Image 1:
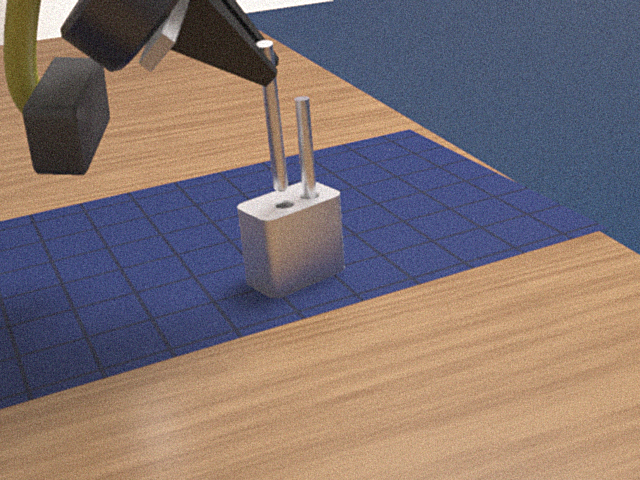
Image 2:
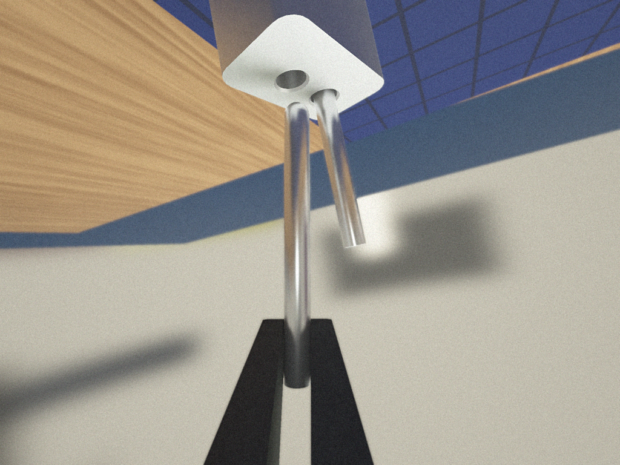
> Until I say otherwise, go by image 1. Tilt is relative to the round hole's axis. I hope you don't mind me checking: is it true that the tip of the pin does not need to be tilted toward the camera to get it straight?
No
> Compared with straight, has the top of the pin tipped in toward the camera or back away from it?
It has tipped 11 degrees in toward the camera.
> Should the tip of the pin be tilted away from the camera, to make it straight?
No
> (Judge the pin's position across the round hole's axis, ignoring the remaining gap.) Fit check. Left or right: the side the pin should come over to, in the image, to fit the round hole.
Right
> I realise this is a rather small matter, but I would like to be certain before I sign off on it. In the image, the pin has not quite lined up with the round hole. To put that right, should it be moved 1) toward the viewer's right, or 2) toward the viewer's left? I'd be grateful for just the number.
1
